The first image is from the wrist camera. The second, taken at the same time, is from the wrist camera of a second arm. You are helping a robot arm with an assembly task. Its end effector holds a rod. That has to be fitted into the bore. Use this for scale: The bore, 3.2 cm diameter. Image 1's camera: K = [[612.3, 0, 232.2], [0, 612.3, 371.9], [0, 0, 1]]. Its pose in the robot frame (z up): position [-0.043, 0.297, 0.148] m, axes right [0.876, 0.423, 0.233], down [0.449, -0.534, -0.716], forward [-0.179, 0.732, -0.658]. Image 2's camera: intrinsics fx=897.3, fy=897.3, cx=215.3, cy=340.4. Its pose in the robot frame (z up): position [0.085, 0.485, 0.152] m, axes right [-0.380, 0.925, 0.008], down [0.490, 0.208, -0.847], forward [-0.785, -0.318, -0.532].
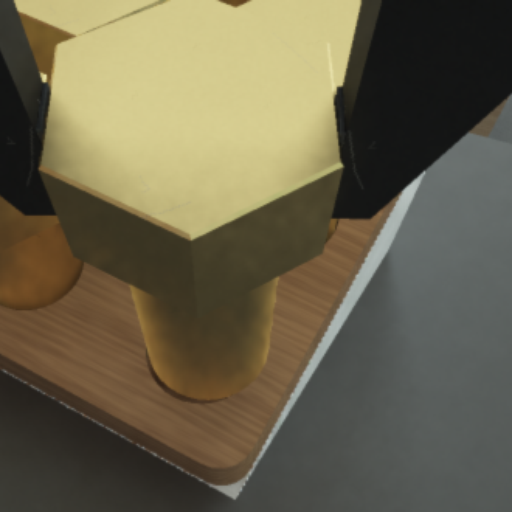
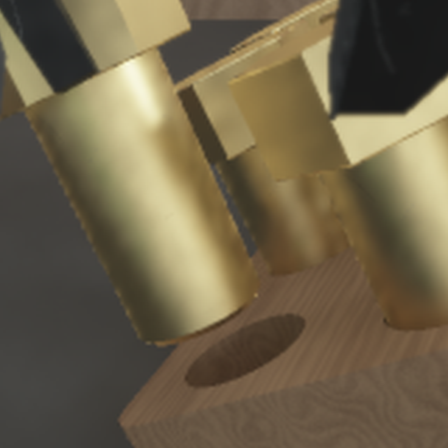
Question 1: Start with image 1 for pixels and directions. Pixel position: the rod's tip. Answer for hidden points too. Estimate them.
(208, 347)

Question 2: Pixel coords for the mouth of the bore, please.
(202, 350)

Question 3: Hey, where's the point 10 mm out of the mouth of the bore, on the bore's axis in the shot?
(200, 335)

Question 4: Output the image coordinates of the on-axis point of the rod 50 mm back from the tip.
(200, 228)

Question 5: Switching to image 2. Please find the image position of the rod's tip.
(202, 315)

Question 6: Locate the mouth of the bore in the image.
(244, 349)

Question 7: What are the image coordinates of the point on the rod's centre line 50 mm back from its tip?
(106, 113)

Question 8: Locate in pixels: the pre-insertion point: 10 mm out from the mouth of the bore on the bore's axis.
(225, 314)

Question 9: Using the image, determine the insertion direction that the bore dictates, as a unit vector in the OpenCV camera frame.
[0.45, 0.84, 0.30]

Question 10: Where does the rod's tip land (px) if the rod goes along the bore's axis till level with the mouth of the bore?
(227, 361)

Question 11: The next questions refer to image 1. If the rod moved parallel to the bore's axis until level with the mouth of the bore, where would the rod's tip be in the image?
(210, 365)

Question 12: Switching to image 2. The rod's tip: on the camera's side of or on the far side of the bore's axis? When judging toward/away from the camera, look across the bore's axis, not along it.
Camera's side

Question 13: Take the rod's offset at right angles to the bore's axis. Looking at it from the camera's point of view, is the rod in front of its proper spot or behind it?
front

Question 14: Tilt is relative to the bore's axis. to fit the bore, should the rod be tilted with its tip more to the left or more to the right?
right

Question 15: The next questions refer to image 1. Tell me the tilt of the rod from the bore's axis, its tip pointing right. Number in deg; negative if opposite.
-1
